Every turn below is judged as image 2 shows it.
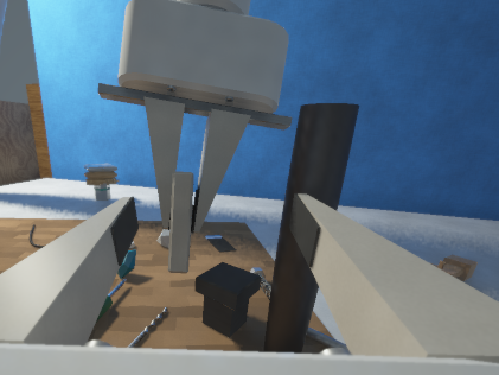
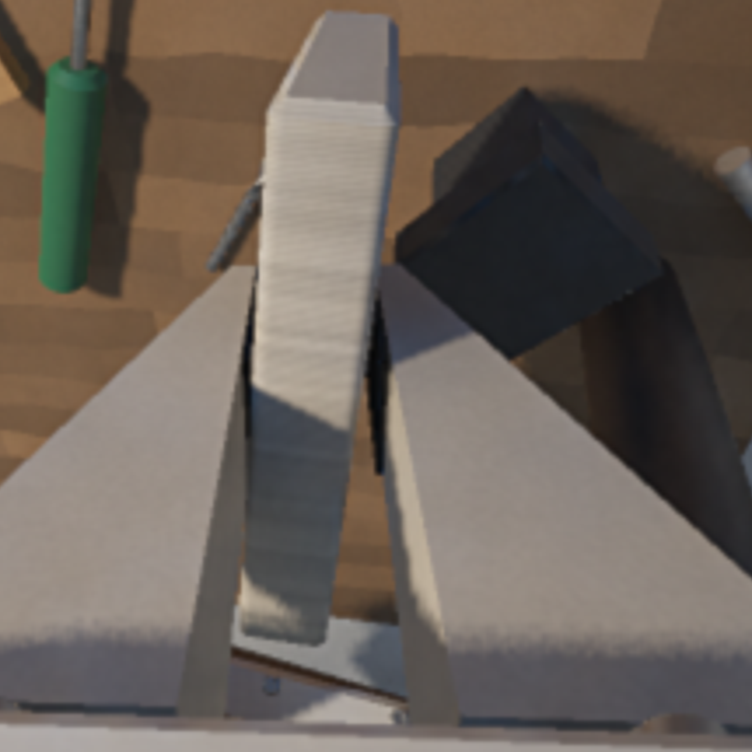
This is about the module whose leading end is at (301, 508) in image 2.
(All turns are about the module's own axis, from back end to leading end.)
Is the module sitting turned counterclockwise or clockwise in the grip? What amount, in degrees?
clockwise, 4.9°

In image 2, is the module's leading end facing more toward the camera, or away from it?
away
